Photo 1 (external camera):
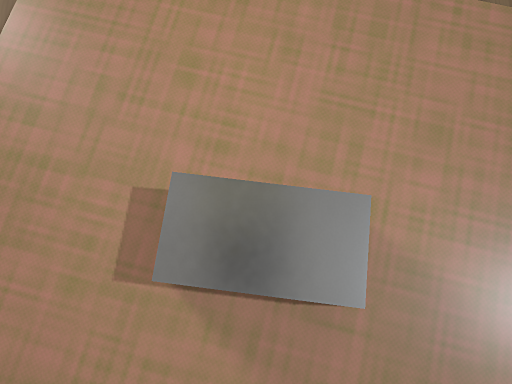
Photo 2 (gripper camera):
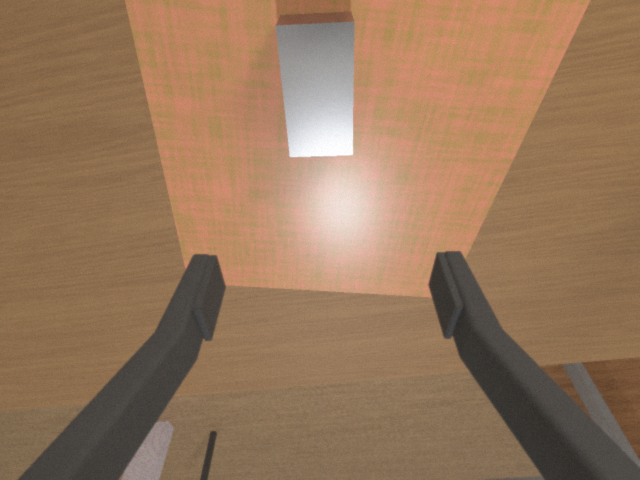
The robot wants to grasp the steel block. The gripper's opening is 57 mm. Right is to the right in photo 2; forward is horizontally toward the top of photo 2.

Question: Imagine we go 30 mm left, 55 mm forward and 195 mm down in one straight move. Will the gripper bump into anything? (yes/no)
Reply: no
